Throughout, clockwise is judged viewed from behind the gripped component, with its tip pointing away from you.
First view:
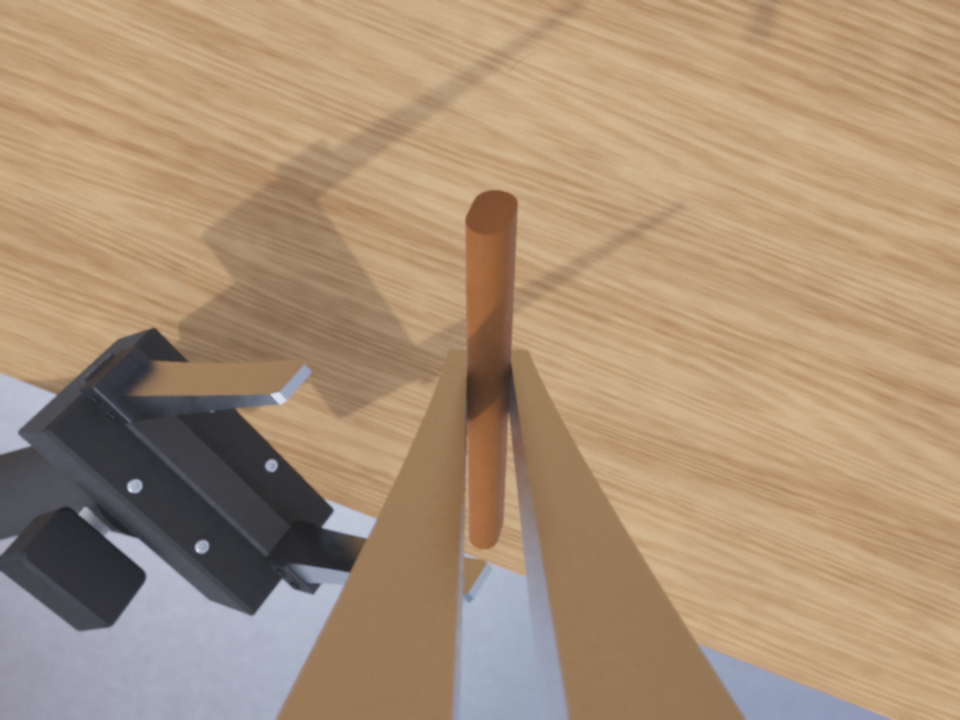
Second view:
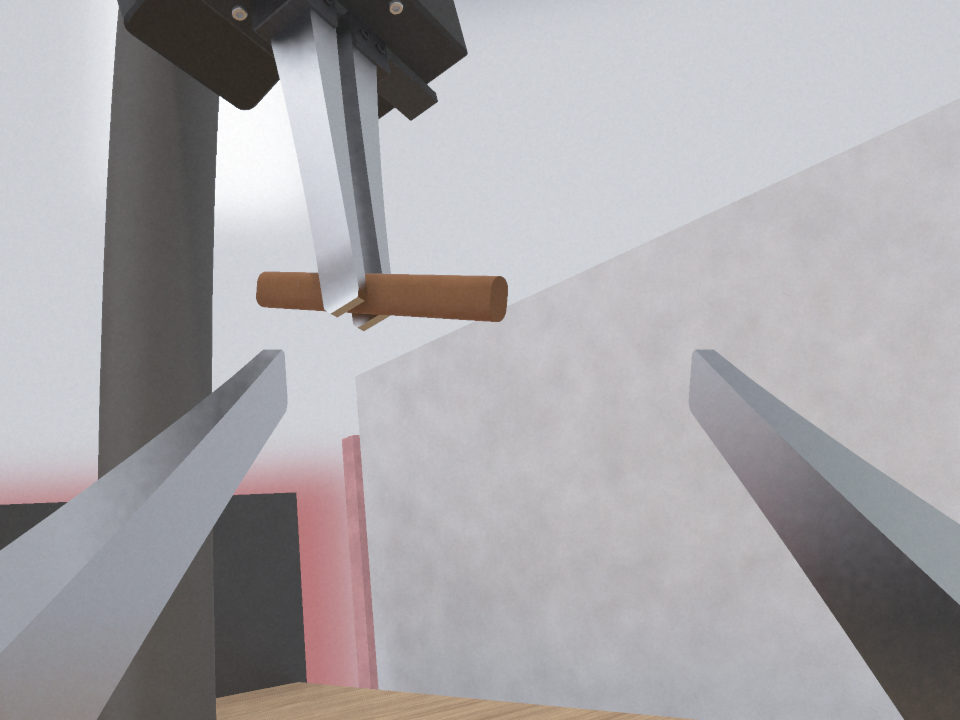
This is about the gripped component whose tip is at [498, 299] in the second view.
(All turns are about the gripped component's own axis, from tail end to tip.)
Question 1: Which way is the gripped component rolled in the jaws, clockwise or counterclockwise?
clockwise
